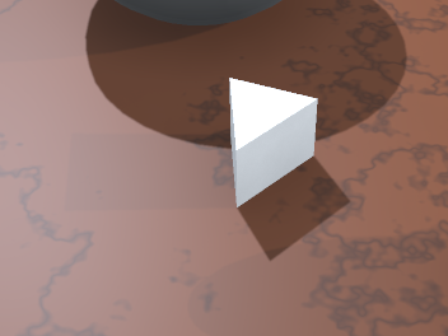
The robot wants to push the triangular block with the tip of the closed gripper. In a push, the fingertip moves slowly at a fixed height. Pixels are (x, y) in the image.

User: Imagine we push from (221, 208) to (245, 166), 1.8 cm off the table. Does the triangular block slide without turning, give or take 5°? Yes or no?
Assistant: Yes
